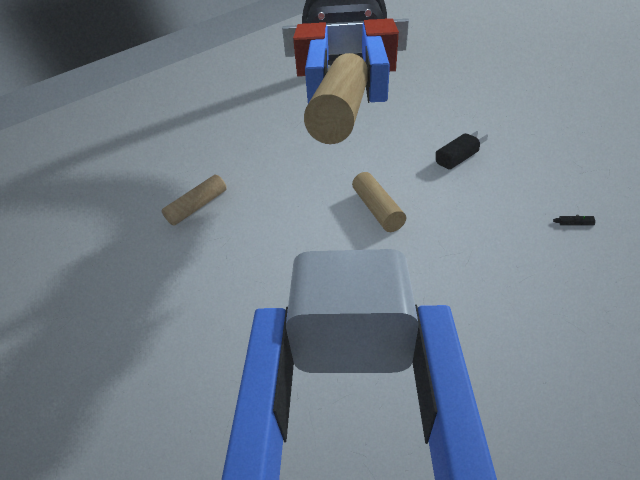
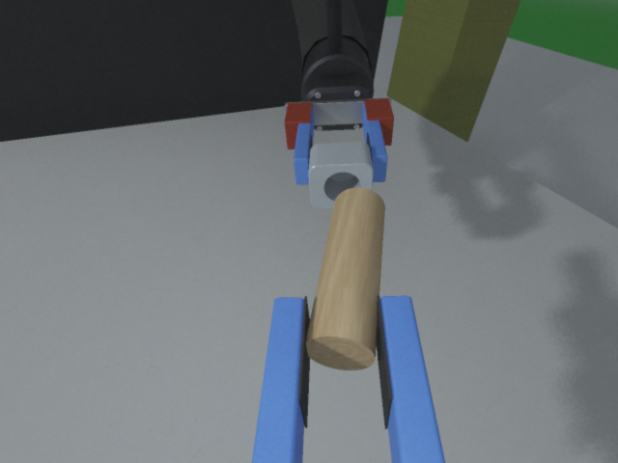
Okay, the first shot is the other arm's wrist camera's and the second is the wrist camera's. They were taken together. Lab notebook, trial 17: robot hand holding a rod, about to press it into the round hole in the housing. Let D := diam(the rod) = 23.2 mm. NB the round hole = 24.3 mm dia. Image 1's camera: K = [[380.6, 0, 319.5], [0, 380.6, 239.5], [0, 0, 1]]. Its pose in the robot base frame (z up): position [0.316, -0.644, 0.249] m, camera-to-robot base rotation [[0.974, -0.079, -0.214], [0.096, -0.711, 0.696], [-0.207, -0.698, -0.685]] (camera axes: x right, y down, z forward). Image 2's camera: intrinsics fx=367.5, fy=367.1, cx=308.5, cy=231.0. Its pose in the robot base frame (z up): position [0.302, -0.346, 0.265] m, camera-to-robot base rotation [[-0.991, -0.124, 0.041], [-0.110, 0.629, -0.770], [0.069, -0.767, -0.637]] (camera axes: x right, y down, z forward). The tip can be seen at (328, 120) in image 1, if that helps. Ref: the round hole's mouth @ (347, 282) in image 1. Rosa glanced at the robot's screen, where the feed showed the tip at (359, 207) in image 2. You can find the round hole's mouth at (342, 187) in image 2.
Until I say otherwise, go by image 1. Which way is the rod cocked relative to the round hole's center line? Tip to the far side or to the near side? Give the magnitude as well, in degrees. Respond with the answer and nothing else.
Near side, 3°
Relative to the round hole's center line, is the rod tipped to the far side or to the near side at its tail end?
Far side
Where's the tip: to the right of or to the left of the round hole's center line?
Left
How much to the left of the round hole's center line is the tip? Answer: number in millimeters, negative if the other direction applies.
8
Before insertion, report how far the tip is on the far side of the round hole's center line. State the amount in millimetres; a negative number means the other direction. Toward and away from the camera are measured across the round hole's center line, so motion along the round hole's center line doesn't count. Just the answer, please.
-35
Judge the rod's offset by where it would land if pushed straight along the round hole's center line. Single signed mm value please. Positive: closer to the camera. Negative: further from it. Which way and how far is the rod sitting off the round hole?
35
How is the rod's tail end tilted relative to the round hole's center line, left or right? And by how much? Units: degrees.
Right, 9°
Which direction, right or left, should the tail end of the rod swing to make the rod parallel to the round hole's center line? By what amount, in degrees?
Left, 9°
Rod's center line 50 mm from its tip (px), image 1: (344, 85)
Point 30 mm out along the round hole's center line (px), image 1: (346, 231)
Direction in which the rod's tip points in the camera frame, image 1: [-0.19, 0.62, -0.76]
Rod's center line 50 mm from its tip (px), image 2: (346, 298)
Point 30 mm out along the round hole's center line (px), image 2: (343, 217)
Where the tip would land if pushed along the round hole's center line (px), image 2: (352, 138)
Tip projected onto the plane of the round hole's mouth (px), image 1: (325, 209)
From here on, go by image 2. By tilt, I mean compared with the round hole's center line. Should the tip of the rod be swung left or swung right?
It should be swung left.
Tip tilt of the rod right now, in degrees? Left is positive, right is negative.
-9°
